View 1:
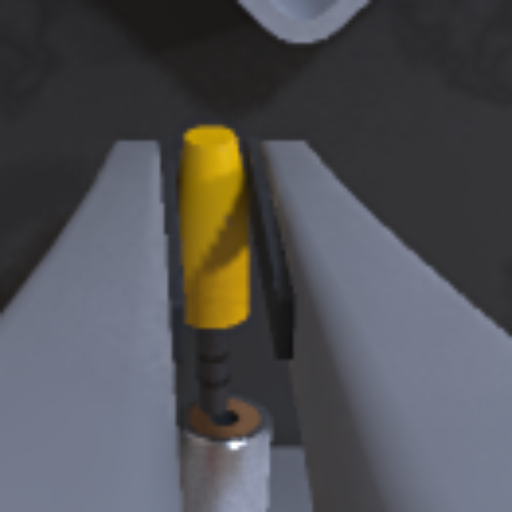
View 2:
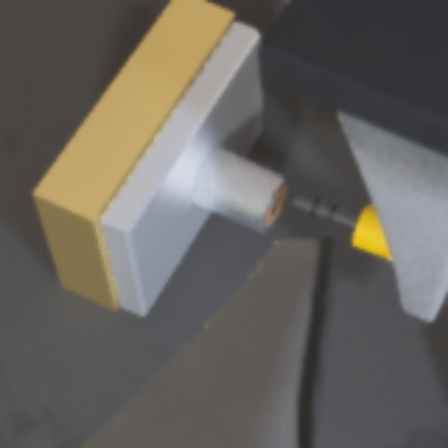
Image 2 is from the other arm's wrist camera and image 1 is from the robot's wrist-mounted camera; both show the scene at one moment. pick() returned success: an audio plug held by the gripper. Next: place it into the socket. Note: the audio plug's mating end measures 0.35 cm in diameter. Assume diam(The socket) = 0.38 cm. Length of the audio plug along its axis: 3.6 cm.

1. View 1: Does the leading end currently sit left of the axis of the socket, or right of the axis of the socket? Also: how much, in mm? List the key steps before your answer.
Leading end at (213, 409), socket at (224, 417)
Gap along the axis ≈ 3.0 mm
Pushed straight in, it lands at (212, 430)
Its miss has a component of 10.9 px left
Scale that way ≈ 8.28 px/mm
Offset = 10.9 / 8.28 = 1.3 mm
So: Left, 1.3 mm
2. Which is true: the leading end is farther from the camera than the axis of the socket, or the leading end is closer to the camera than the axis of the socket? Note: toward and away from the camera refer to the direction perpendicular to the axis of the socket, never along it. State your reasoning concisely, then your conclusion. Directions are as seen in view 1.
View 1: leading end at (213, 409), socket at (224, 417)
View 2: leading end at (293, 198), socket at (275, 205)
Let g be the gap along the axis, d the offset away from view 1's camera, and s the offset to the right in view 1
s ≈ -1.3 mm
In view 1 it looks 0.9 mm out along the axis: 0.84 g + 0.55 d = 0.9
In view 2 it looks -2.6 mm across the axis (down is positive): 0.51 d + 0.86 s = -2.6
Solving: g = 3.0 mm, d = -2.9 mm
So: Closer
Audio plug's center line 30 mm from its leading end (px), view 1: (210, 184)
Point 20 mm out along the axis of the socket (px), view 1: (229, 273)
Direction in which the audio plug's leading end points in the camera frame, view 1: [0.04, 0.94, 0.33]
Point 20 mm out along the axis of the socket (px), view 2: (371, 248)
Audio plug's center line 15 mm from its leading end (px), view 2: (367, 226)
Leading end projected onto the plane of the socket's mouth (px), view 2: (279, 192)
